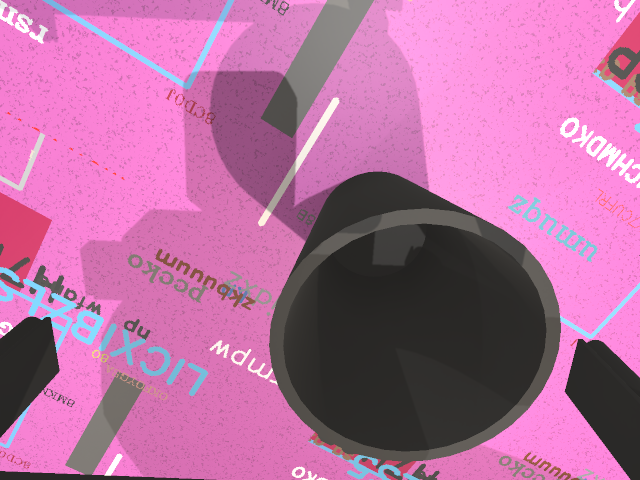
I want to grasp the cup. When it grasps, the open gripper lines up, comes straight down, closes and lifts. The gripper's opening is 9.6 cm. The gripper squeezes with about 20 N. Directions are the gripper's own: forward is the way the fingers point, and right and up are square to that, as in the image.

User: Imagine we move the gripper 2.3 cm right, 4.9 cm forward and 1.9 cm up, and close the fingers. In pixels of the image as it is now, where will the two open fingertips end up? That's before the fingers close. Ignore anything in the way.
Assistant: [229, 189] and [583, 204]

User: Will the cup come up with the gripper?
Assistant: No.

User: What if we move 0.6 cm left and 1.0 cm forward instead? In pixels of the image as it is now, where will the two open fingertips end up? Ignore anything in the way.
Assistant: [53, 317] and [519, 336]

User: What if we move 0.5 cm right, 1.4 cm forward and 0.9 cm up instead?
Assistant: [111, 270] and [574, 290]

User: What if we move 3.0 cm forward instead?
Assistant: [121, 278] and [511, 294]
